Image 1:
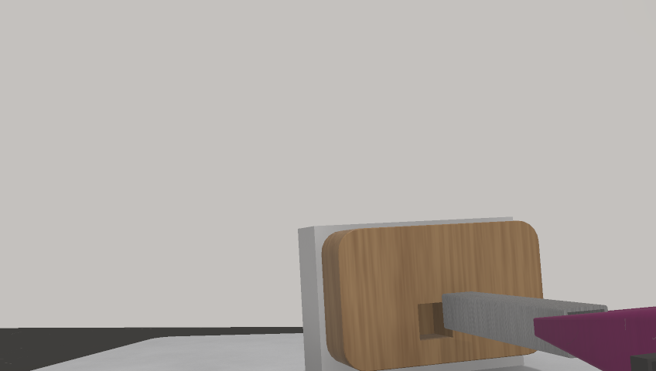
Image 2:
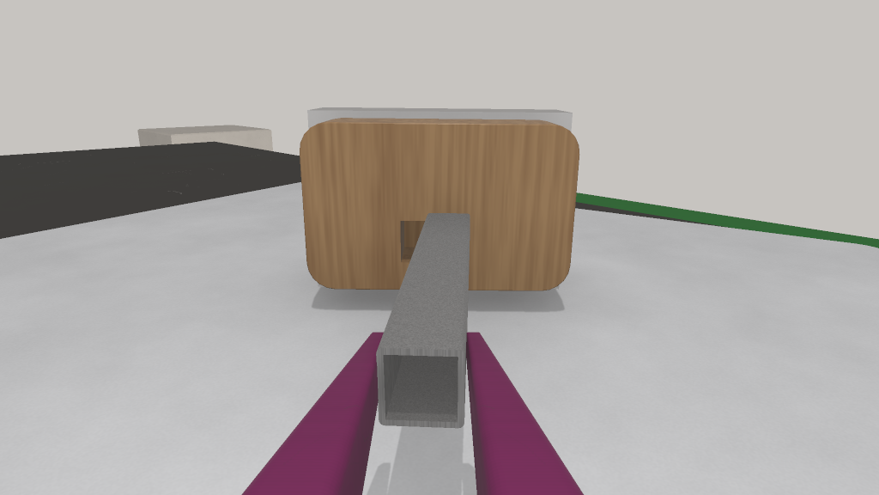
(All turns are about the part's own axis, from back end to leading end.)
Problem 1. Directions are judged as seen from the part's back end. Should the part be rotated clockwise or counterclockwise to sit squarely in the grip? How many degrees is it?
0°
